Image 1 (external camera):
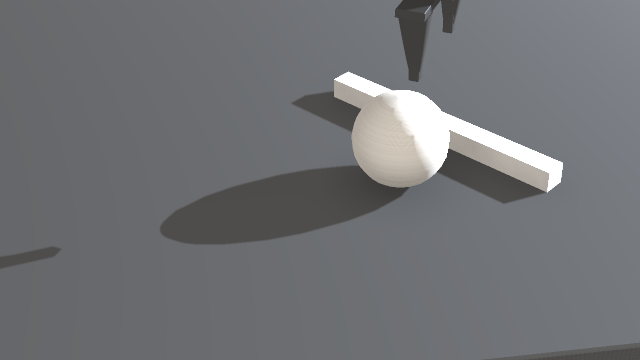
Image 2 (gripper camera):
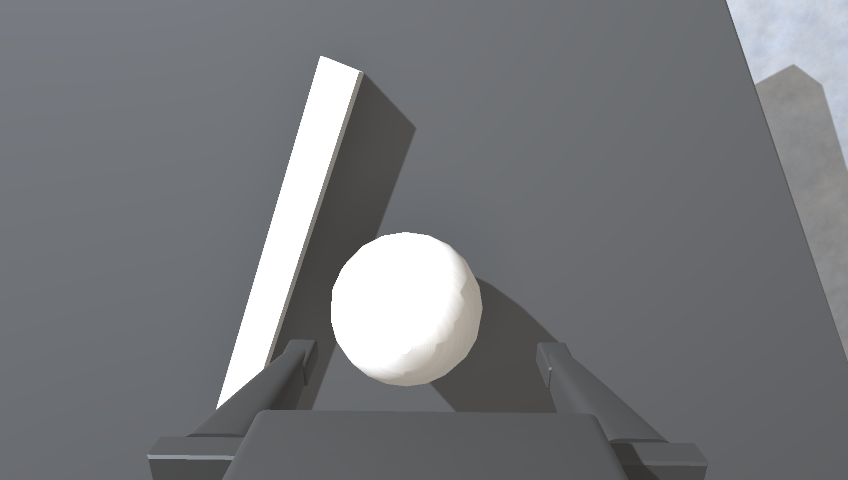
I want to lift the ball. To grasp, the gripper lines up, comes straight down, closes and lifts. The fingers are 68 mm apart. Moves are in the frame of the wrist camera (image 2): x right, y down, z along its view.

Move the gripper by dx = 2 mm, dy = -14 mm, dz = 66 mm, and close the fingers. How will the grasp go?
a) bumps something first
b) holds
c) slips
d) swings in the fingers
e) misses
a

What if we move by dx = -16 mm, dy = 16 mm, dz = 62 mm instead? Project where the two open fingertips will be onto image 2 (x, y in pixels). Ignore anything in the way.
(313, 352) and (466, 354)

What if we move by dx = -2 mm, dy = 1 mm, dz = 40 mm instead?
(335, 328) and (506, 330)

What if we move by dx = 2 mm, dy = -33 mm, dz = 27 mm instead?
(339, 242) and (522, 244)

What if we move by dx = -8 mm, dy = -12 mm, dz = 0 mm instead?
(294, 310) and (512, 312)

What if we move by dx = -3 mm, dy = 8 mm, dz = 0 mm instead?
(308, 375) and (526, 378)

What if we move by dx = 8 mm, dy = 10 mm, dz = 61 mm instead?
(367, 340) and (520, 342)

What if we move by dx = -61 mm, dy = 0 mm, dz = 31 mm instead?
(175, 330) and (355, 332)

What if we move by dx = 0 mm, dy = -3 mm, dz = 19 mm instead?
(330, 327) and (523, 329)
